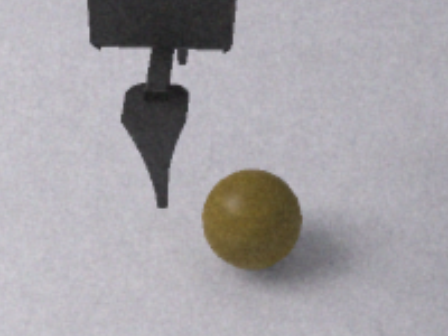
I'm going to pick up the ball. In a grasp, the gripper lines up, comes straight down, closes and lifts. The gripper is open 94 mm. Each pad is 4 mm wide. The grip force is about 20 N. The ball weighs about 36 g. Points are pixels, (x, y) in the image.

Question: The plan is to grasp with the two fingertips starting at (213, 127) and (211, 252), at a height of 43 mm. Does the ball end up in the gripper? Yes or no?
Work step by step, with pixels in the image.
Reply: Way in: clear.
Between the pads: nothing. They close 1 mm to the side of it.
Answer: No
